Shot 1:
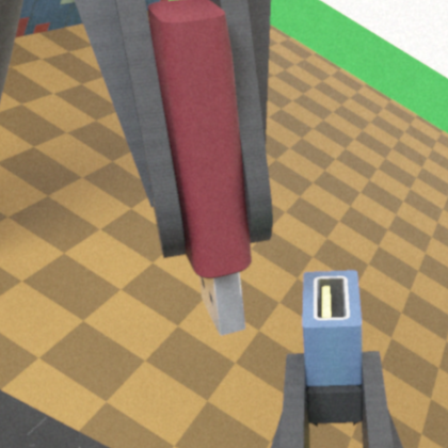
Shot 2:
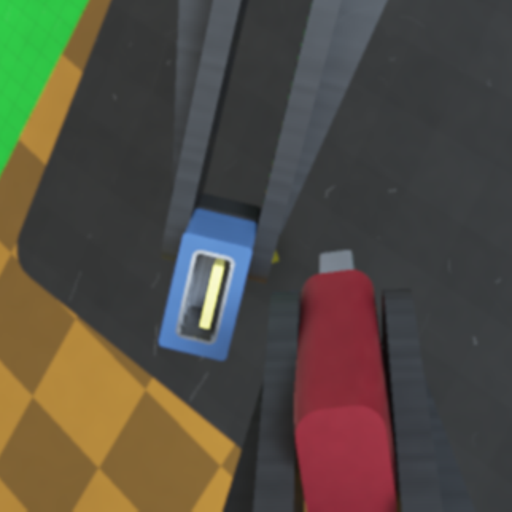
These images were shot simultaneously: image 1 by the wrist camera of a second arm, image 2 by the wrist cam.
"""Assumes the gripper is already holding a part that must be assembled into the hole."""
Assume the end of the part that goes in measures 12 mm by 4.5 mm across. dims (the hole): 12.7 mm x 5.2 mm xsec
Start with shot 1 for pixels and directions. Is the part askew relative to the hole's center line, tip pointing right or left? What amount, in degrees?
0°

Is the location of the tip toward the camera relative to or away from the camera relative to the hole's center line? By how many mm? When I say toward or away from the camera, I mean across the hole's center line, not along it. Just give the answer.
4.6 mm toward

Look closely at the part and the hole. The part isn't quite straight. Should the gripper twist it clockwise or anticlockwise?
clockwise

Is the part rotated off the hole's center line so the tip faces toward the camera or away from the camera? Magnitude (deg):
0°

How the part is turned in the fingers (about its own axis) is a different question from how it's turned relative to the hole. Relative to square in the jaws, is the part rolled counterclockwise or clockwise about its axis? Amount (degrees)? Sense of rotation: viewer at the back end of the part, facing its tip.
6° counterclockwise

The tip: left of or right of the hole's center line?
Left

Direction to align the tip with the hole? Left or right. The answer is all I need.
Right

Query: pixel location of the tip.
[223, 314]

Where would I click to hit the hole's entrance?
[331, 297]

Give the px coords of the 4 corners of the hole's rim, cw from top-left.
[316, 278], [344, 277], [346, 317], [316, 318]

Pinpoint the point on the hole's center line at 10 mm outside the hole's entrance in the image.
[329, 249]

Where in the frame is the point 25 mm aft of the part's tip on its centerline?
[207, 184]

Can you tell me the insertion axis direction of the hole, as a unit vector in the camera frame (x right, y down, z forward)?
[0.04, 0.85, 0.52]

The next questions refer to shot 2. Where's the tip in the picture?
[341, 291]

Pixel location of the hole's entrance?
[204, 297]

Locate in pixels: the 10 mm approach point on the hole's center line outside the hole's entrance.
[196, 323]

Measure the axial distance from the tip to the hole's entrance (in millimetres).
1.4

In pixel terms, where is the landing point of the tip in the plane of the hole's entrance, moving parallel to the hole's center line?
[341, 287]

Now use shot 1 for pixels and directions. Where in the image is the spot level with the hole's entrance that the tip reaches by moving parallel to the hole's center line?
[224, 321]

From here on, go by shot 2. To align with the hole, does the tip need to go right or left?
Left

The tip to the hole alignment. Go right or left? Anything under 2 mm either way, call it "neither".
Left
